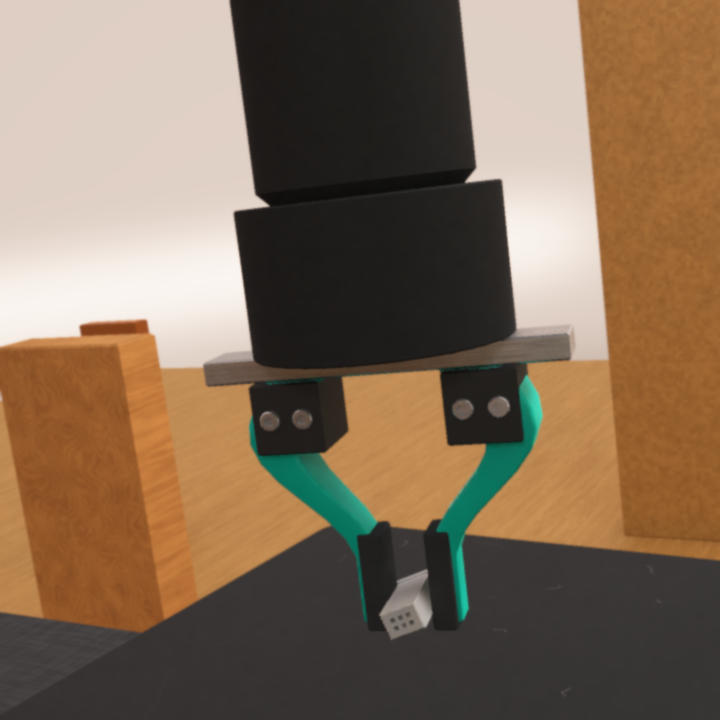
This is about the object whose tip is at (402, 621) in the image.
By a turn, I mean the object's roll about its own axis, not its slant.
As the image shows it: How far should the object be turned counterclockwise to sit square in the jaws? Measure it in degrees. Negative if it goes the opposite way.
-20
